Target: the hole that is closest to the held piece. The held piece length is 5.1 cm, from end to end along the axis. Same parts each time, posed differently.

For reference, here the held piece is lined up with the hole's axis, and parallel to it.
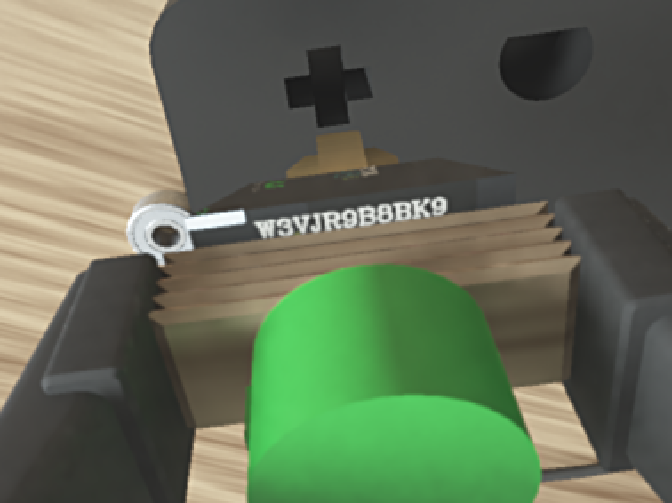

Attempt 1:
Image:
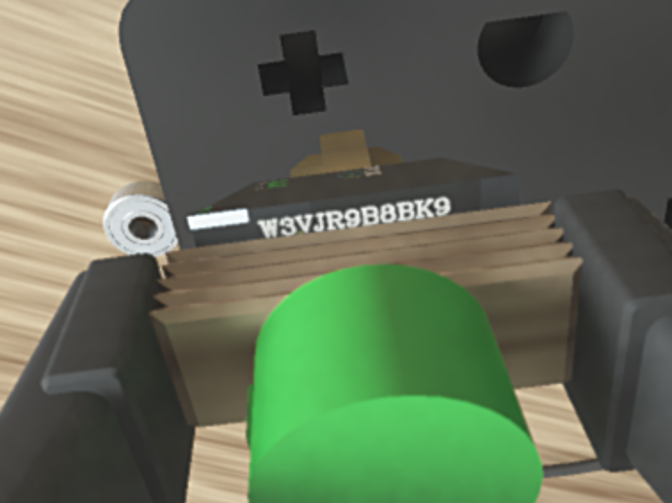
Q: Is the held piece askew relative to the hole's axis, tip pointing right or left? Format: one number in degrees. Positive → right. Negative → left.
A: 1

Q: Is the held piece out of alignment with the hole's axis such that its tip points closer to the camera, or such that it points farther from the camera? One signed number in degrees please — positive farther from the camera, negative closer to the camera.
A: 0

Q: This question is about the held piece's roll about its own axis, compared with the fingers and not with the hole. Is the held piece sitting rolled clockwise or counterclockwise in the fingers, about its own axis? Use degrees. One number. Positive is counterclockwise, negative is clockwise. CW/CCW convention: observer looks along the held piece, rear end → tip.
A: 0

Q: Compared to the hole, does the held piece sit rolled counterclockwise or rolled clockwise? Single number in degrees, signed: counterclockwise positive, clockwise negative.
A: 0

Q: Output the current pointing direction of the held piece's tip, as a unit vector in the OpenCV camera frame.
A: [-0.04, -0.49, 0.87]

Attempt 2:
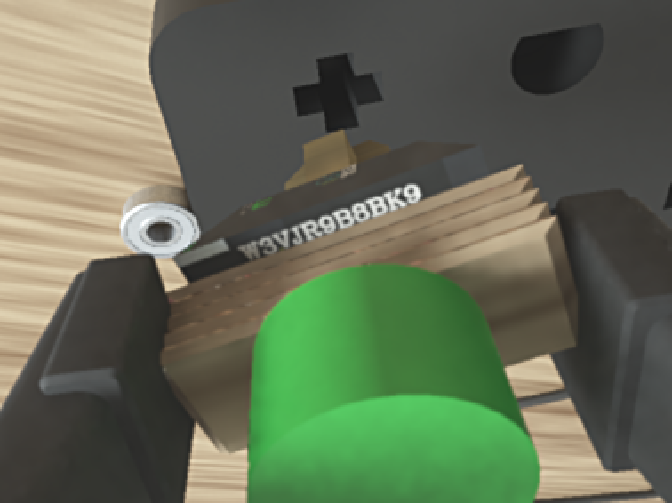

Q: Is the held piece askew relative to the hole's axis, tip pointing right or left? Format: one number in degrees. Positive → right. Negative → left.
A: 3

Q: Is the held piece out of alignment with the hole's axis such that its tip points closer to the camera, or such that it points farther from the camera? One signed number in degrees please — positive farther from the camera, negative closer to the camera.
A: 10

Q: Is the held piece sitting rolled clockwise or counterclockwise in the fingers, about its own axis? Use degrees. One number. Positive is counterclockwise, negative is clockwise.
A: 15

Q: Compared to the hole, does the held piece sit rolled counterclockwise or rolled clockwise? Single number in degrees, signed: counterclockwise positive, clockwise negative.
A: 15

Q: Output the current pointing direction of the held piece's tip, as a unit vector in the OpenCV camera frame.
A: [-0.05, -0.49, 0.87]

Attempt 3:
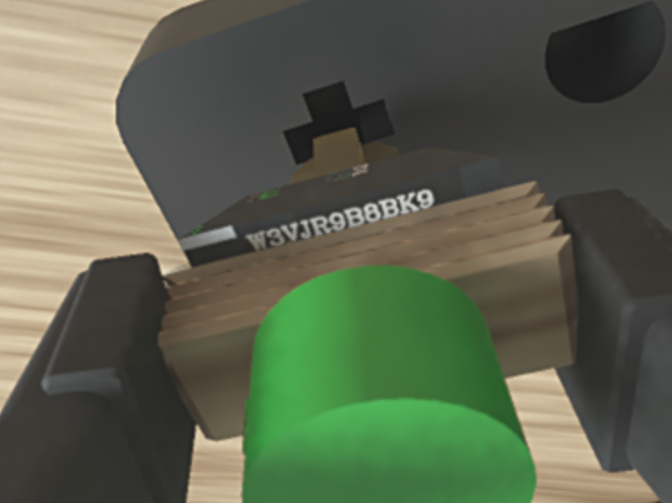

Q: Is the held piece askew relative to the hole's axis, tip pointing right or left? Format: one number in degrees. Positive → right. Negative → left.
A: 1

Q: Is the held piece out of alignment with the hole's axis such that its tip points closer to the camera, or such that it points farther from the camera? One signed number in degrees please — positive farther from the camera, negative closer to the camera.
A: 0

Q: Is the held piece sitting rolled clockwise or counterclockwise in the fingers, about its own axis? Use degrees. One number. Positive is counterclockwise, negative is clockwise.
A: 9

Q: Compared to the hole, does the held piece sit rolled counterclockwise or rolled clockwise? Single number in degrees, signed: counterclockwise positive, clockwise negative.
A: -2

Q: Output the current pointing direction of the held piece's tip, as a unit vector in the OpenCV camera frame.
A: [-0.03, -0.50, 0.87]

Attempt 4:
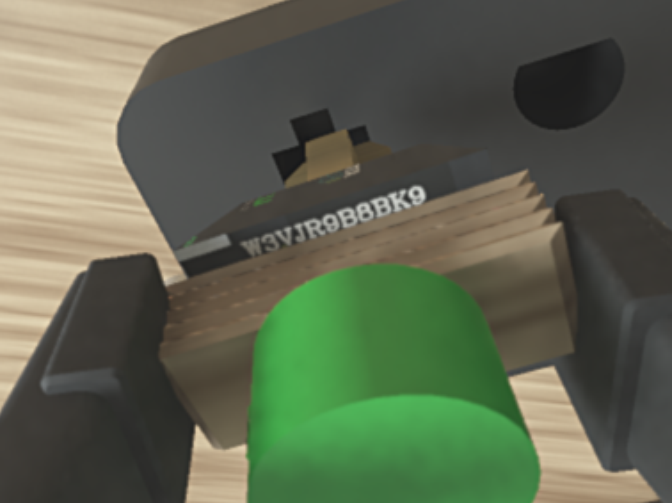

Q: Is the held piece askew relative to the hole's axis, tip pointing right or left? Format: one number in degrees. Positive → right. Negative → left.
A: 0

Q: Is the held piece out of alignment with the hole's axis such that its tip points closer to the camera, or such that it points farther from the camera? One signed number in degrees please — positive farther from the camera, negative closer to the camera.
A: 0

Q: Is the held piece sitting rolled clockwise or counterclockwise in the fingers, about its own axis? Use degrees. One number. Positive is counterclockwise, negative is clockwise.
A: 12

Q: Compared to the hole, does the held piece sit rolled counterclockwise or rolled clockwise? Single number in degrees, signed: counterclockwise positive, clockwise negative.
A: 2

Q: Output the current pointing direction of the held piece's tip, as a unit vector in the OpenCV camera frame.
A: [-0.05, -0.49, 0.87]

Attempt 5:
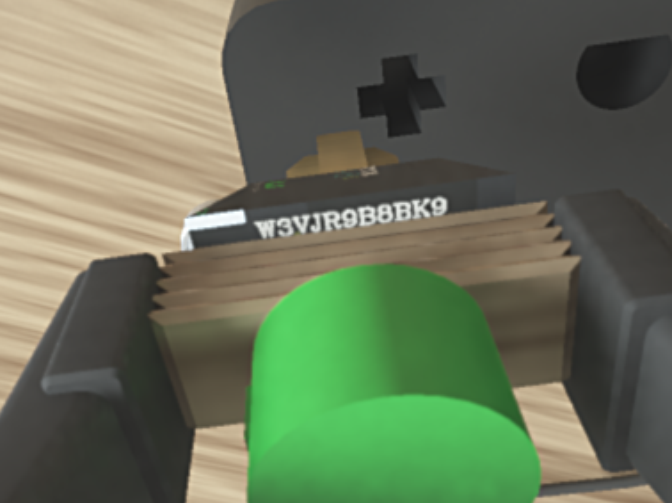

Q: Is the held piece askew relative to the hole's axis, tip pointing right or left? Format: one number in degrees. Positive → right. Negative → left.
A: 0

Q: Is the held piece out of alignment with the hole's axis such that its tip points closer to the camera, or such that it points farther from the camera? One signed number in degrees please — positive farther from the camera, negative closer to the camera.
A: 0

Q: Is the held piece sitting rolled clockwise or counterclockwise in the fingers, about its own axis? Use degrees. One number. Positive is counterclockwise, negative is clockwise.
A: 0

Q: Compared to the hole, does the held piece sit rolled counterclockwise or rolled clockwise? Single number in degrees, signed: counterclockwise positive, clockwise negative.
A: 0

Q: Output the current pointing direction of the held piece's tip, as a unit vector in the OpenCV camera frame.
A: [-0.05, -0.49, 0.87]
